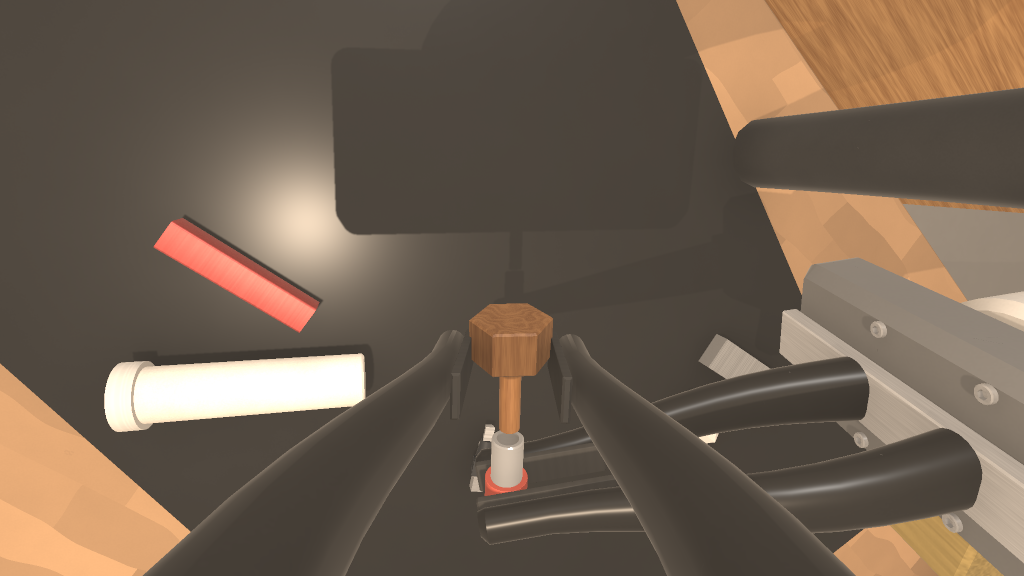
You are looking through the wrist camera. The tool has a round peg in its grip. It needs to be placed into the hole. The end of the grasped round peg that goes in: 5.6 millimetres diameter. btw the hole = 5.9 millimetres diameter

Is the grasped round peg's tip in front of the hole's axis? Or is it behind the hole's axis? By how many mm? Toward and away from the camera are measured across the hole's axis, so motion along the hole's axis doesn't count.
behind, 3.5 mm
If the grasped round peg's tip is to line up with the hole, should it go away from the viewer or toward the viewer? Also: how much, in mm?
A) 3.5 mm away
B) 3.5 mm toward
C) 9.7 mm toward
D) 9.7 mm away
B
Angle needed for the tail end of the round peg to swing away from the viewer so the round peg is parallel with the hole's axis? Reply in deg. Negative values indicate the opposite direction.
1
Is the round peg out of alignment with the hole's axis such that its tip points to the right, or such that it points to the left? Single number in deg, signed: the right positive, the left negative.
1
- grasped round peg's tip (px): [509, 428]
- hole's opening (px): [507, 438]
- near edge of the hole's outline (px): [507, 445]
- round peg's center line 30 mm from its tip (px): [511, 327]
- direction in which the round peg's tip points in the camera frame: [-0.02, 0.93, 0.38]
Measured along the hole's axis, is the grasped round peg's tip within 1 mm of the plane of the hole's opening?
yes
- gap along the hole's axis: 0.6 mm
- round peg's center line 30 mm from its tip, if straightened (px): [513, 326]
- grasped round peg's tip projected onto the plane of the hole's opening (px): [509, 429]
